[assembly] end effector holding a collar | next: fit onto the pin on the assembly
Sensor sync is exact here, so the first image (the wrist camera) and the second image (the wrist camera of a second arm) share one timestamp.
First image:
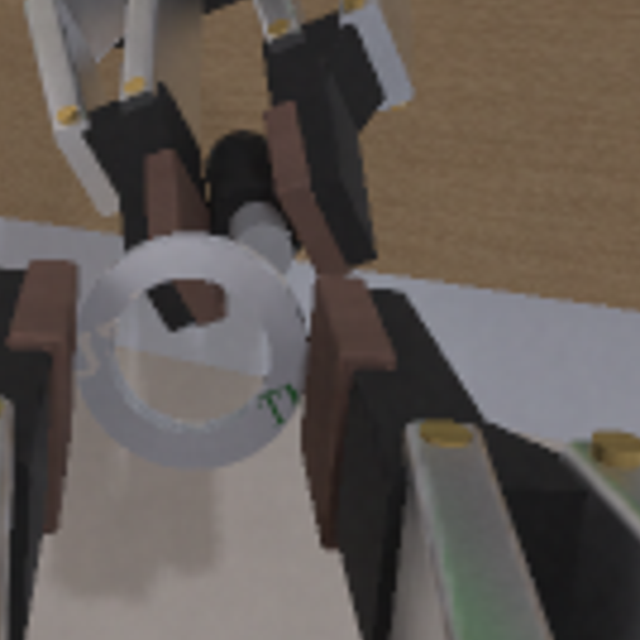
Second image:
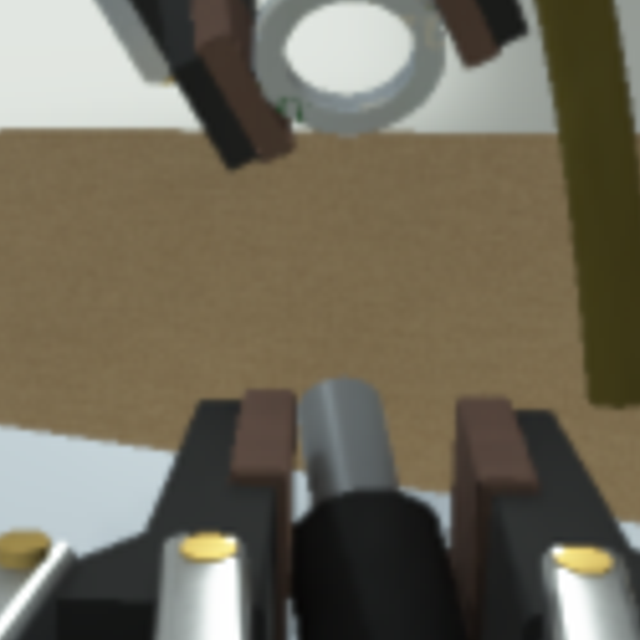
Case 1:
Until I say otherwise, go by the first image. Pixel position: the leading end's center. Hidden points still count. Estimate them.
(193, 345)
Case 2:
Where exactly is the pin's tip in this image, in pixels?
(262, 254)
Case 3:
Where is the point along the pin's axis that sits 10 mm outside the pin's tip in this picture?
(266, 267)
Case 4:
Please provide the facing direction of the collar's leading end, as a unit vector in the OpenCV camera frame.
[0.14, -0.18, 0.97]
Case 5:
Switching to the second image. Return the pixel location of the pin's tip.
(339, 408)
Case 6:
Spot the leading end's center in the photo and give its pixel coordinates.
(349, 58)
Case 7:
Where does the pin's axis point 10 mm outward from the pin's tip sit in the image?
(328, 349)
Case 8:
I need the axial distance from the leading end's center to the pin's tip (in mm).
63.6
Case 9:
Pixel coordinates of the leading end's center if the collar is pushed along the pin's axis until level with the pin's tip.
(425, 358)
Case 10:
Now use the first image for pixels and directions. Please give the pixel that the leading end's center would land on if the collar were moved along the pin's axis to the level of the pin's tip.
(192, 236)
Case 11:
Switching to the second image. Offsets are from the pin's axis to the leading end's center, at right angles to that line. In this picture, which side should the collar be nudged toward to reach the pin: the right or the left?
It should be nudged toward the left.
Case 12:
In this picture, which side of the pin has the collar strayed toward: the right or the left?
It has strayed toward the right.
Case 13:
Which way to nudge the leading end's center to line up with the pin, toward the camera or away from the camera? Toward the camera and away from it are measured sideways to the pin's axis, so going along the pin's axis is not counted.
away
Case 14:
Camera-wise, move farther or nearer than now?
Farther
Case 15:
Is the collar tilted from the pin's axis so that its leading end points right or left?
left
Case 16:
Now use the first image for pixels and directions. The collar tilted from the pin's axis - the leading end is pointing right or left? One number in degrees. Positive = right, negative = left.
5.5
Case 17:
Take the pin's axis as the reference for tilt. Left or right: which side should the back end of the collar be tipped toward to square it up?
Right
